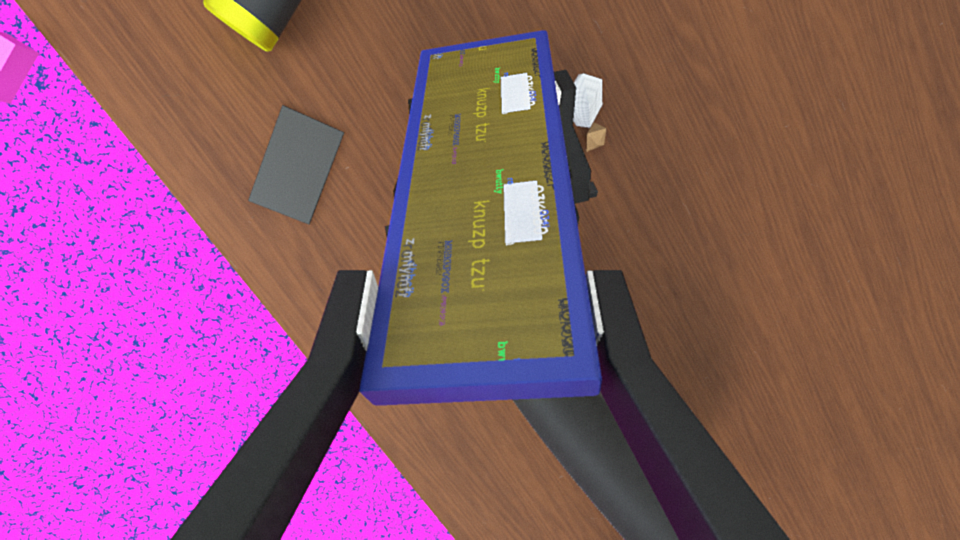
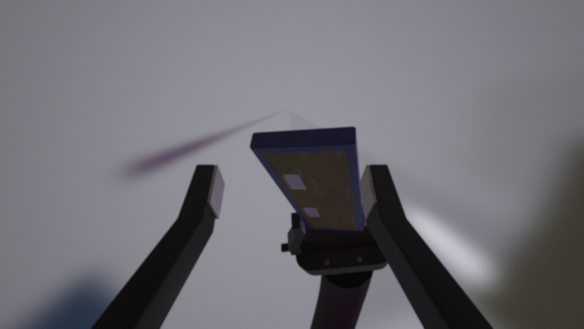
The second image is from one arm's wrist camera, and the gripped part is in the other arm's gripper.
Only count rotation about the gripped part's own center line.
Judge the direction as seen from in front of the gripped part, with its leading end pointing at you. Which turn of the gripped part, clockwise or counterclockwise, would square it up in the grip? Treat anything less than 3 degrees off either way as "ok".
counterclockwise
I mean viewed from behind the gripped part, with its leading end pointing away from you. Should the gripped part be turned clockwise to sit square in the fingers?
yes
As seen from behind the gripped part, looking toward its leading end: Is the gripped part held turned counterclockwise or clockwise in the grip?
counterclockwise
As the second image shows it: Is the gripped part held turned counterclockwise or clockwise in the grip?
clockwise
